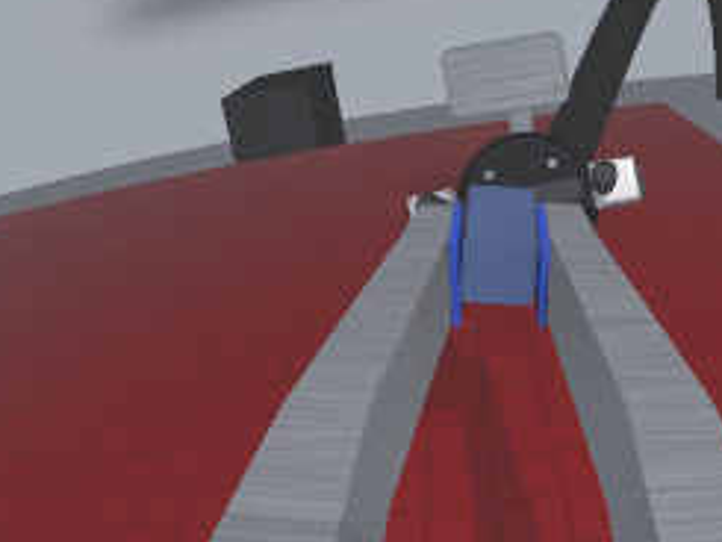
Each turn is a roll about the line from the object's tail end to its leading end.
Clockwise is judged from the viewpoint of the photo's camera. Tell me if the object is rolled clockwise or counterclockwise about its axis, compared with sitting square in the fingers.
clockwise
